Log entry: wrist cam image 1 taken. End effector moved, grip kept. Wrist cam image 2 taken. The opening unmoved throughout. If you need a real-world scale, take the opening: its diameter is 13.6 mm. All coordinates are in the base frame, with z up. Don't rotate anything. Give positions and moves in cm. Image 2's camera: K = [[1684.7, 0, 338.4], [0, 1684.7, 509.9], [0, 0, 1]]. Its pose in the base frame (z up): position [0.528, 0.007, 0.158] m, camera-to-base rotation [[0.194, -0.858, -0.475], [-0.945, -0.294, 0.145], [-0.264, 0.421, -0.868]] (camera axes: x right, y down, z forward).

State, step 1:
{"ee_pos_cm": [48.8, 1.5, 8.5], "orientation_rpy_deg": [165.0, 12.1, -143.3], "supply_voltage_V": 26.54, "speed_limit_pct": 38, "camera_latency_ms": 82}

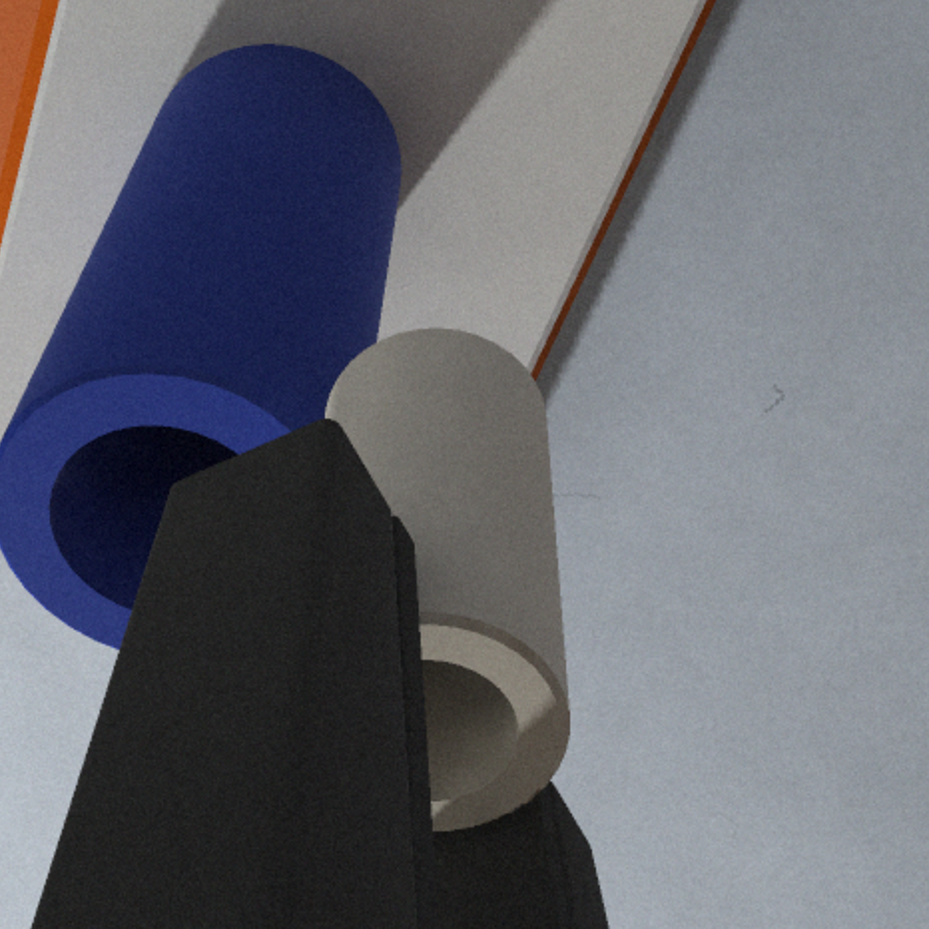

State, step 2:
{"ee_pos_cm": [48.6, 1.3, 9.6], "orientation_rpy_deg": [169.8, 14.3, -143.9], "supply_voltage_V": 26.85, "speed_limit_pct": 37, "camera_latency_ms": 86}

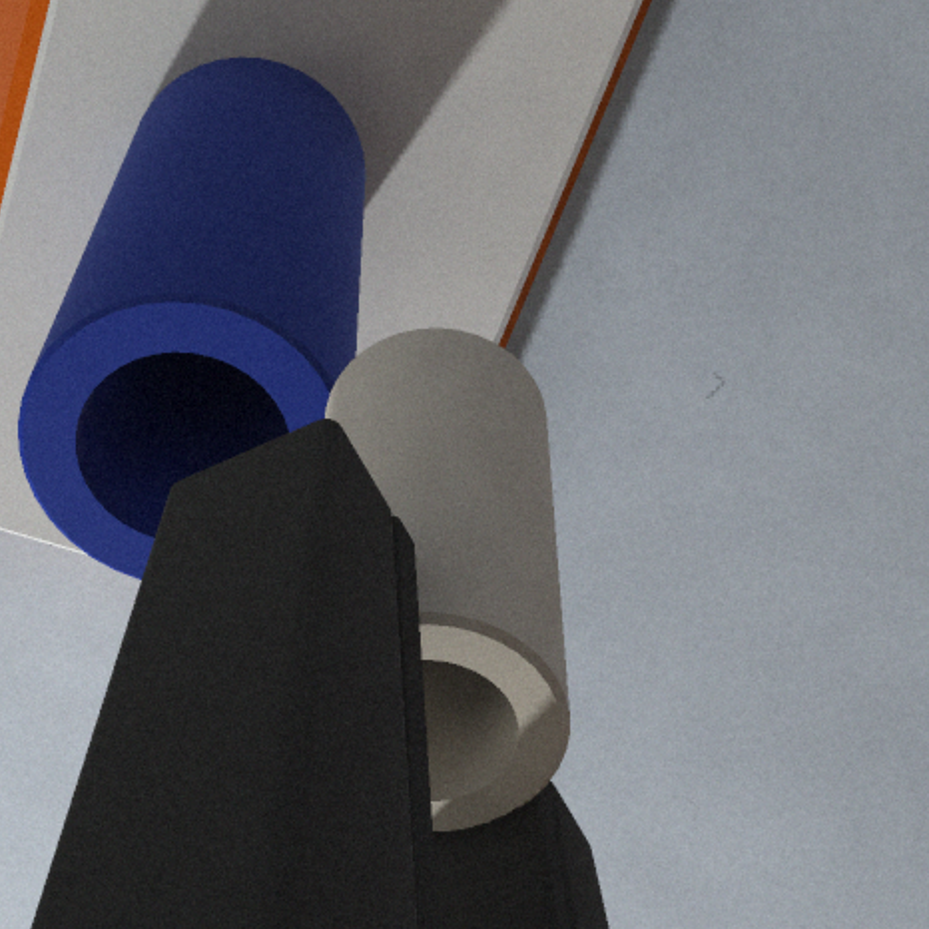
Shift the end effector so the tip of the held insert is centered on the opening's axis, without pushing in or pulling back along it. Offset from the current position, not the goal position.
[-1.1, 1.3, 0.3]
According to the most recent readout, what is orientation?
[169.8, 14.3, -143.9]
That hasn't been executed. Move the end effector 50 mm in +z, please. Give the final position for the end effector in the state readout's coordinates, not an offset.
[48.6, 1.3, 14.6]
